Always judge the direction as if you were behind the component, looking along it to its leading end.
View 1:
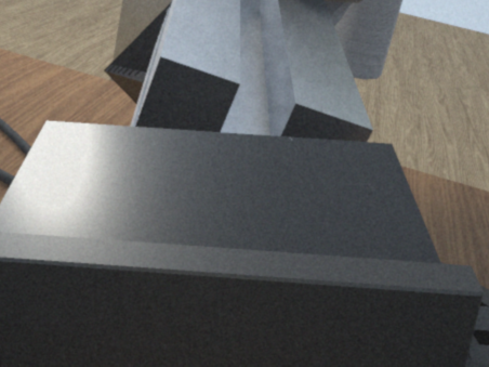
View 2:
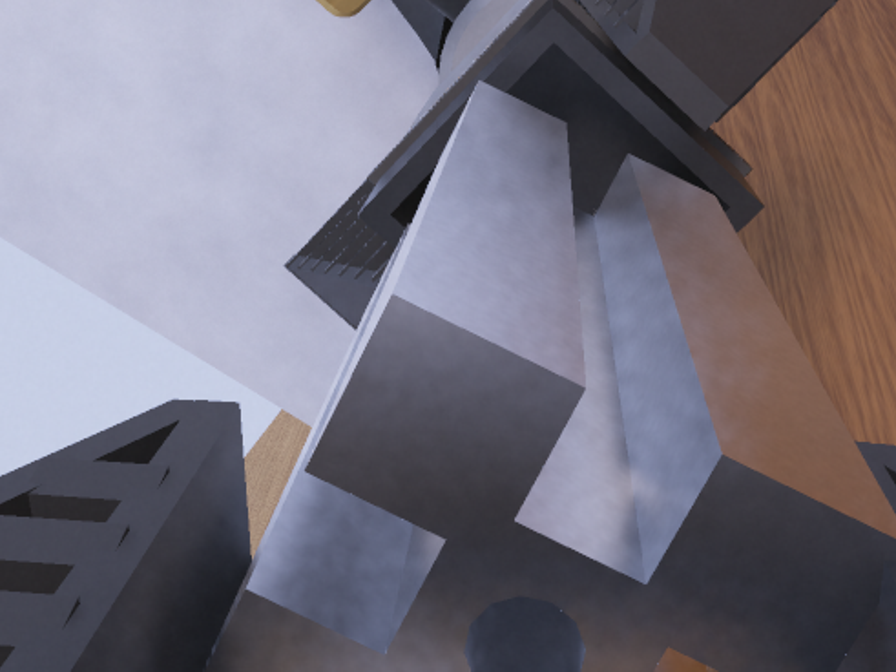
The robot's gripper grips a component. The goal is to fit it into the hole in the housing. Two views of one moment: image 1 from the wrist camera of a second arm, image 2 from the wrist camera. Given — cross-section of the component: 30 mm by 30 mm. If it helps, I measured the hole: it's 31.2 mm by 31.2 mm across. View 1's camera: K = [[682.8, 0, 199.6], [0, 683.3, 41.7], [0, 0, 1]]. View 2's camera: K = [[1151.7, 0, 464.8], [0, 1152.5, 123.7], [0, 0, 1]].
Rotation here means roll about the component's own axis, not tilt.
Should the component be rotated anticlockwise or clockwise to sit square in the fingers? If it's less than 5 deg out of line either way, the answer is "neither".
Anticlockwise

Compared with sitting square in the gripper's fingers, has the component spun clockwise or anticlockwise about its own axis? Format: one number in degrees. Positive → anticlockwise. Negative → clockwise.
-24
